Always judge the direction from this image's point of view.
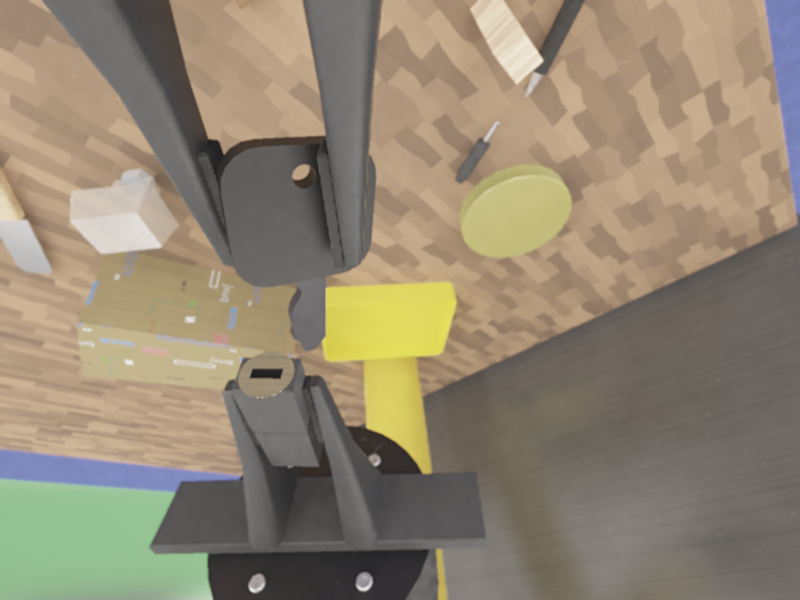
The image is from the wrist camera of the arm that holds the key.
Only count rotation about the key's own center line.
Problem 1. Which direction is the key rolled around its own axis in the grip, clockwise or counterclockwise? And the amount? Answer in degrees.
28.6° counterclockwise

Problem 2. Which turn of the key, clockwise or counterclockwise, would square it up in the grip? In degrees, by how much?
28.6° clockwise
